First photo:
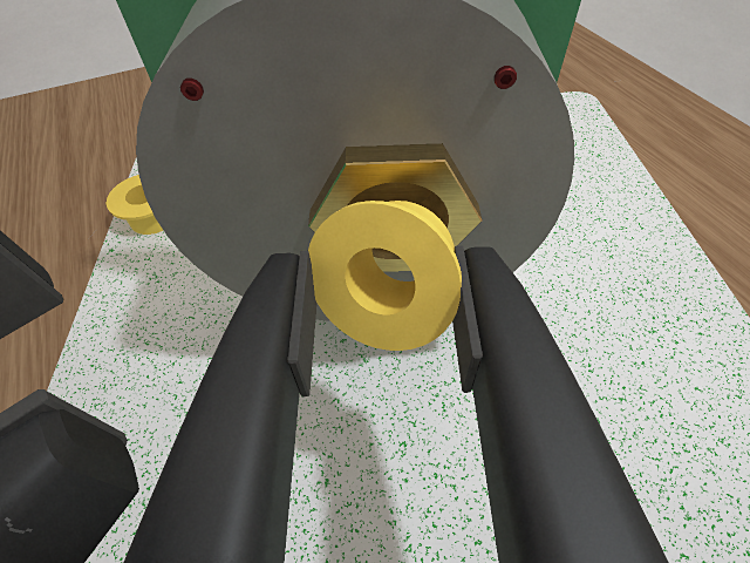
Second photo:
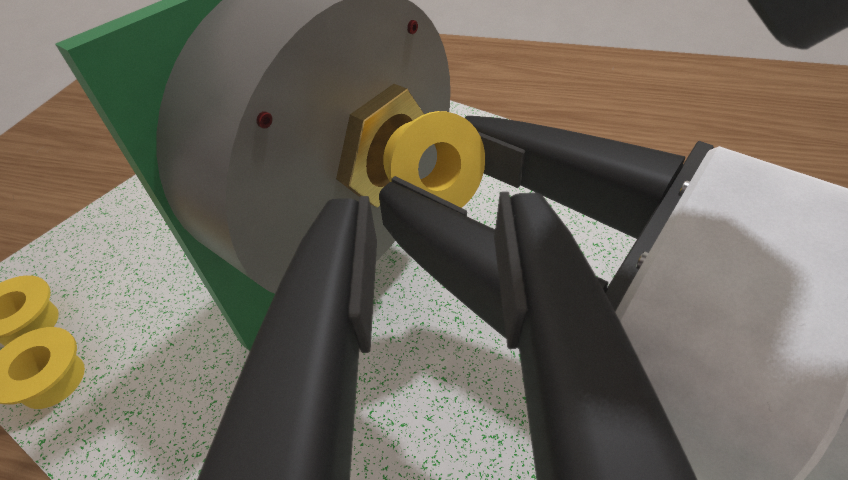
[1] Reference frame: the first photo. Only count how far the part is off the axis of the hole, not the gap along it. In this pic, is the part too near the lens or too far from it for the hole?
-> Too near
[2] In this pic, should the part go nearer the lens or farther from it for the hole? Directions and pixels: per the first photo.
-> Farther
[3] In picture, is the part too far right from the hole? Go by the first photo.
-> Yes
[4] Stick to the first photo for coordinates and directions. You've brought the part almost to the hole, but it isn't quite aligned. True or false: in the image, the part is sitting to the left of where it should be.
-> False
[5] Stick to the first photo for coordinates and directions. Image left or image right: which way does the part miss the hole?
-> Image right
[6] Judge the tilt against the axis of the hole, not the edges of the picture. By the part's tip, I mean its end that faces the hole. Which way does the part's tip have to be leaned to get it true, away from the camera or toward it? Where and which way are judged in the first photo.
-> Toward
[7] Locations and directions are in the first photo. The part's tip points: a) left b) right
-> b
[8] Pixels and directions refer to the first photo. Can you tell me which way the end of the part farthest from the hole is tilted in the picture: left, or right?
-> Left
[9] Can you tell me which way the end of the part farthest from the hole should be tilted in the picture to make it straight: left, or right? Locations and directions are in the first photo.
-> Right
